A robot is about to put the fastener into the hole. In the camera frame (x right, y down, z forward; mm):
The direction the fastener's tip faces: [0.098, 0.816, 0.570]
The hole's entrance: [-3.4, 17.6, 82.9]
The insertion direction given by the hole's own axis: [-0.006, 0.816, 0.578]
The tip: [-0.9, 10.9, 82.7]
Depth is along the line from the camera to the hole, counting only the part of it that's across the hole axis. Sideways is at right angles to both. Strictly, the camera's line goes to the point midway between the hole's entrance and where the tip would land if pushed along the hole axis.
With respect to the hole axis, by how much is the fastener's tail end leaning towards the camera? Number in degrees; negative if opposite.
-1
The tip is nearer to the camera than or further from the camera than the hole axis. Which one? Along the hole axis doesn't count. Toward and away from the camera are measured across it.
Further
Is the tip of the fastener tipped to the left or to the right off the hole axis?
Right
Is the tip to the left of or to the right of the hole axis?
Right
